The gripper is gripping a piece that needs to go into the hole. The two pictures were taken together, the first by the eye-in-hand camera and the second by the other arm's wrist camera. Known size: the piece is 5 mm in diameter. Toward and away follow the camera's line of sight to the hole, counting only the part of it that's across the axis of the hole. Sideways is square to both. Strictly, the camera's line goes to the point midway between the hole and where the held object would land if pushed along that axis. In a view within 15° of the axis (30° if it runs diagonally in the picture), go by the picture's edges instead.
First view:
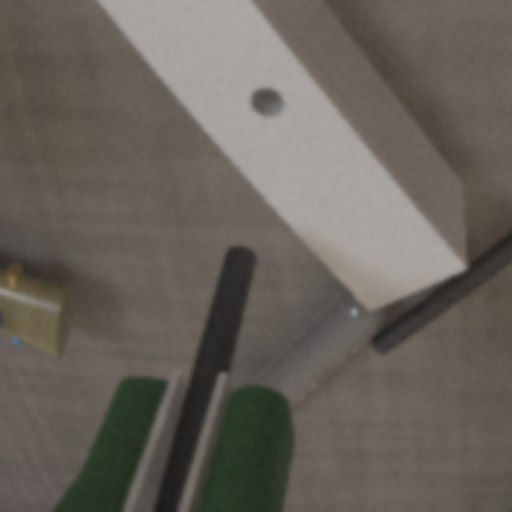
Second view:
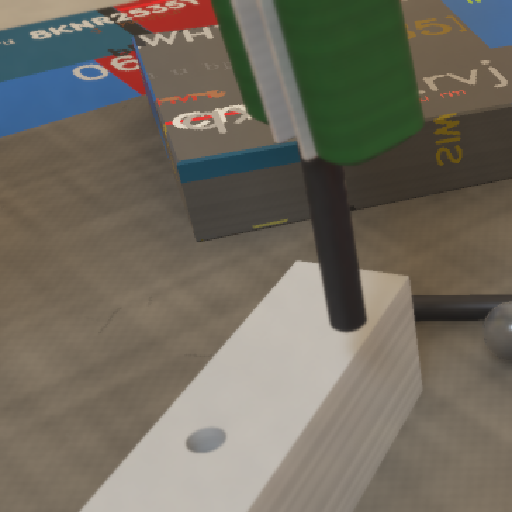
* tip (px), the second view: x=348, y=323
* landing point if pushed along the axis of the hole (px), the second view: x=359, y=385
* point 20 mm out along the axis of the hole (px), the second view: x=170, y=319
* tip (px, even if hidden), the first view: x=241, y=255
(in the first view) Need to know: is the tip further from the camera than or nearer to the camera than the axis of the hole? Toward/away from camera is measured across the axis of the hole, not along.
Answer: further
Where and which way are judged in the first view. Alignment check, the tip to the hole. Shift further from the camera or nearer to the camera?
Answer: nearer
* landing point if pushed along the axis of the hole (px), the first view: x=253, y=212
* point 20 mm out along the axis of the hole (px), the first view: x=242, y=181
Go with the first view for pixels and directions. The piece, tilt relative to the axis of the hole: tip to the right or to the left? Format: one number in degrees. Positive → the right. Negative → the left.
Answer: 0
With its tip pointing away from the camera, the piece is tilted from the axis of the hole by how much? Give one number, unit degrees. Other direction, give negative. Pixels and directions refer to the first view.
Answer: 0
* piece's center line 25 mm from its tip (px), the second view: x=321, y=160
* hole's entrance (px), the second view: x=206, y=439
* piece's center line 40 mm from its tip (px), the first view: x=186, y=465
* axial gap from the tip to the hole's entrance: 11 mm
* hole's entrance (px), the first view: x=267, y=102
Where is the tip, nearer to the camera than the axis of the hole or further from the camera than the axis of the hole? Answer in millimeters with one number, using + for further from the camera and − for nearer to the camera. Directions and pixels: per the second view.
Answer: 5
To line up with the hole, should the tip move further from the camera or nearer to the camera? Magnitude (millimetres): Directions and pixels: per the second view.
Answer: nearer, 5 mm
